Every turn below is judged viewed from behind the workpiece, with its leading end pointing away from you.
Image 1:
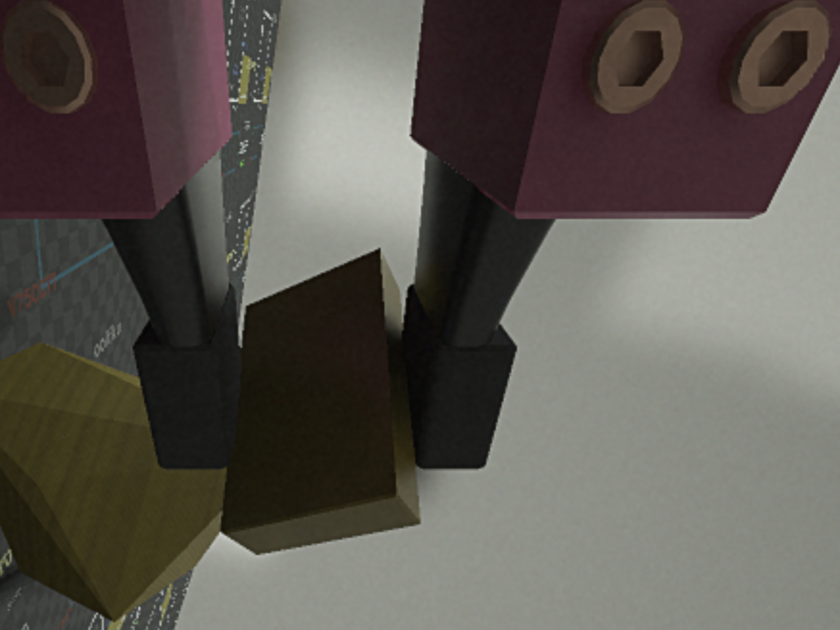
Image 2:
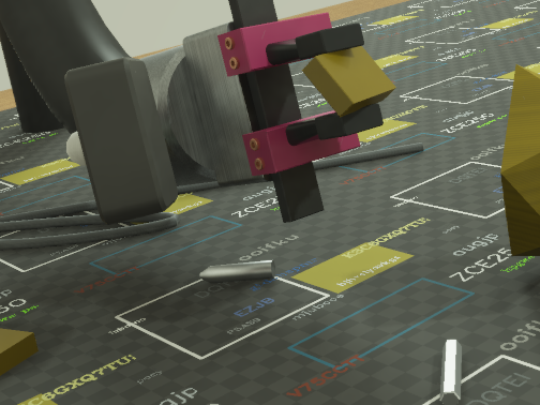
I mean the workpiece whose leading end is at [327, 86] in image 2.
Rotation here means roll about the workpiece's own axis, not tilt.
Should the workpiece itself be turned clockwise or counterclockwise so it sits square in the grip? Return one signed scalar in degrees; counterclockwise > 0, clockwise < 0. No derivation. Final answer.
28

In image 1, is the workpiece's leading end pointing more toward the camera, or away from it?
toward

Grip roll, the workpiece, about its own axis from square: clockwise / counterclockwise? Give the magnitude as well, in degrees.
28 deg clockwise
